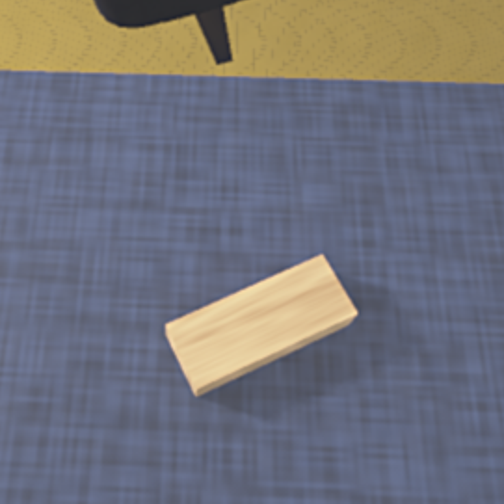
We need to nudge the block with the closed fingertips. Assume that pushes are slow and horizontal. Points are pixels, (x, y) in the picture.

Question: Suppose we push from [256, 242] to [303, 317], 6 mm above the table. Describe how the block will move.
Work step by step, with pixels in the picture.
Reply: In the picture, it goes mostly down.
The center of mass is at [259, 324].
The push's line passes right of the center of mass.
Pushing down, right of the center of mass, turns it clockwise.
Answer: It slides, and turns clockwise by about 35° (seen from above).
